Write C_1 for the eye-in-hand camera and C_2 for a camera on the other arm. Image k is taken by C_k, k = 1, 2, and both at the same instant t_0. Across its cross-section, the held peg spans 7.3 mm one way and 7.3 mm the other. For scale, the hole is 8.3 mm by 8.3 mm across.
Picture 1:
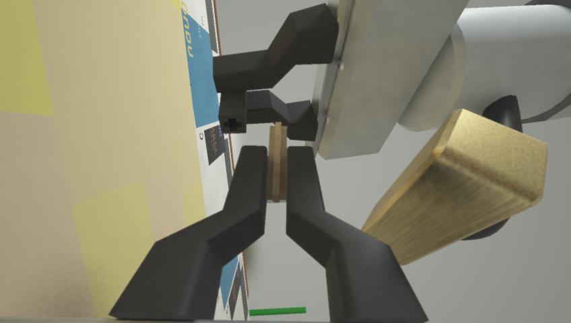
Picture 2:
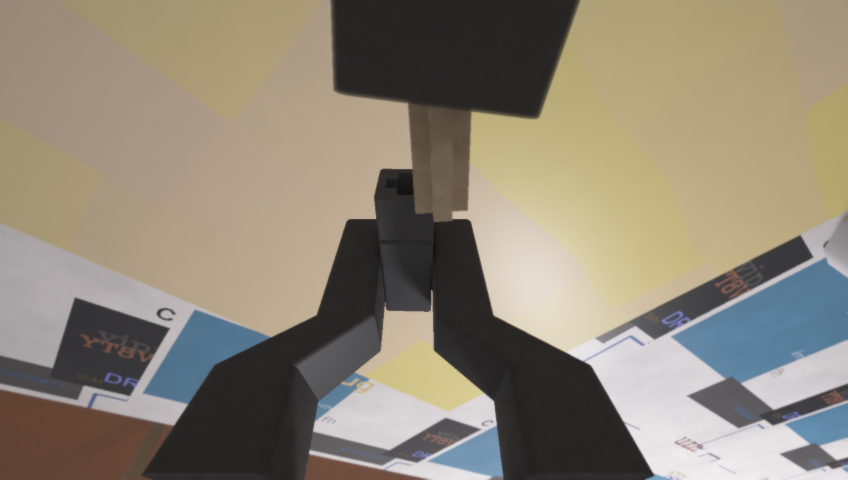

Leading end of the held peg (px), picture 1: (278, 127)
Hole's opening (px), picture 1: (232, 124)
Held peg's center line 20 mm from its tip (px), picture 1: (277, 167)
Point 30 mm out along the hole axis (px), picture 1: (229, 179)
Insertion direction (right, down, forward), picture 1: [-0.08, -0.82, 0.57]
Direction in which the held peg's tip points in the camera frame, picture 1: [0.01, -0.85, 0.53]
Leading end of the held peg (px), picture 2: (441, 207)
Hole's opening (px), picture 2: (405, 183)
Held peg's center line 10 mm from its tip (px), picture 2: (439, 137)
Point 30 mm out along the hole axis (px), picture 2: (400, 5)
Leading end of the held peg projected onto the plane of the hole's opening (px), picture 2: (438, 253)
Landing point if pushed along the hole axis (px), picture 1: (277, 113)

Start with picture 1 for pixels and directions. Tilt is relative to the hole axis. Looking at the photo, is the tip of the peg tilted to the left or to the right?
To the right.

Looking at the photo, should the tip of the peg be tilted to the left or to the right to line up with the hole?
To the left.

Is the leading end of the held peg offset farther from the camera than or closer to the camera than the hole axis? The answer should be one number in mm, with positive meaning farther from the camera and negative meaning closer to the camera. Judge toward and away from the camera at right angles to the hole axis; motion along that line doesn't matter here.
-7.2

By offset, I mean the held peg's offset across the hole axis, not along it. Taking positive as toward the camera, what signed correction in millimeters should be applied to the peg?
-7.2 mm

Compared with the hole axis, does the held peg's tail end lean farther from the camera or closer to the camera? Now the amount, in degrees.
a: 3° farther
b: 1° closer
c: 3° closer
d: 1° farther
a

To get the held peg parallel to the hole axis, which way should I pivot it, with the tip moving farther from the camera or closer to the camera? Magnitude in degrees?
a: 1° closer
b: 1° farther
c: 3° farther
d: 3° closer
c

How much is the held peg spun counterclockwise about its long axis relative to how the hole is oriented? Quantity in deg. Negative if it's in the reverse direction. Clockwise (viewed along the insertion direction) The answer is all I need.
4

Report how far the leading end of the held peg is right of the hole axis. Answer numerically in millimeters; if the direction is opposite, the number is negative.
20.4

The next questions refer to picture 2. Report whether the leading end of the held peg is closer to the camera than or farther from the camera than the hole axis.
Closer

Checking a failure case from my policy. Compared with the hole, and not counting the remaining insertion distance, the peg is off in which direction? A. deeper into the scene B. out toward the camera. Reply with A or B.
B
